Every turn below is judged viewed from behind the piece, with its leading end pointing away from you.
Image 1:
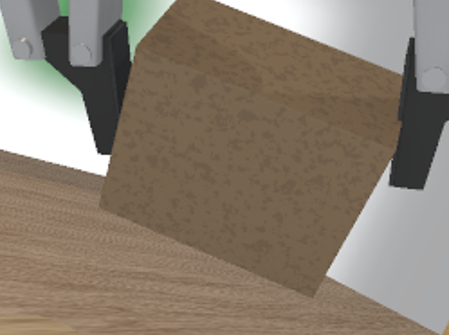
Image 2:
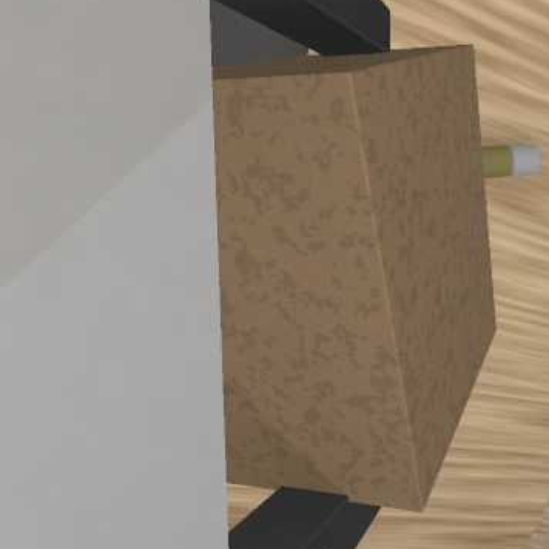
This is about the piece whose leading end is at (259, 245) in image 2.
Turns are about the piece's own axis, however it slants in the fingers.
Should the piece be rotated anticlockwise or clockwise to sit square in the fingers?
clockwise
